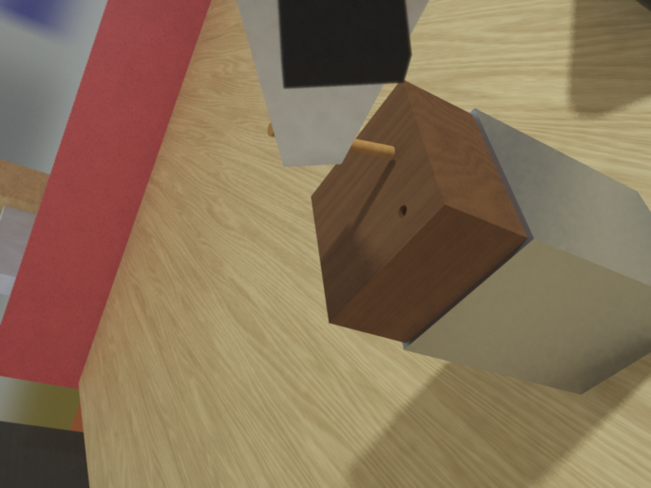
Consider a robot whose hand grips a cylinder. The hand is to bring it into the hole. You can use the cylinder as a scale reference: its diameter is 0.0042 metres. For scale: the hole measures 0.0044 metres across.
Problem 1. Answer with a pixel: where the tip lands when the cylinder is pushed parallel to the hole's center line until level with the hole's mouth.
(397, 155)
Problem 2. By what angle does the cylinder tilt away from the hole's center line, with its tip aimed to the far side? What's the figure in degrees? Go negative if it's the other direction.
6
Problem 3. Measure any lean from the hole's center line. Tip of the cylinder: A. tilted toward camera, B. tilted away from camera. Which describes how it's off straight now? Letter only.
B
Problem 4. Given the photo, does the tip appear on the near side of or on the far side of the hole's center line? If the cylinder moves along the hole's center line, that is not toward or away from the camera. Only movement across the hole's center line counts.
Far side
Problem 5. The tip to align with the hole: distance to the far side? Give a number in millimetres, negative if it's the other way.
-16
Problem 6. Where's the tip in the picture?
(391, 152)
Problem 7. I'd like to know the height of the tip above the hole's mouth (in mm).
3
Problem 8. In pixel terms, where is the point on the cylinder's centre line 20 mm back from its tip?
(340, 142)
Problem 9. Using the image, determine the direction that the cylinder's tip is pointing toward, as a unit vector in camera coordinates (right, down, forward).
[0.85, 0.08, 0.52]
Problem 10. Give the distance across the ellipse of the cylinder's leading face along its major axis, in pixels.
13
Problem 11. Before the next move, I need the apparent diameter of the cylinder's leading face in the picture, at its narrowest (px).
7
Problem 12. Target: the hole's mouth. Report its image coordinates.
(402, 211)
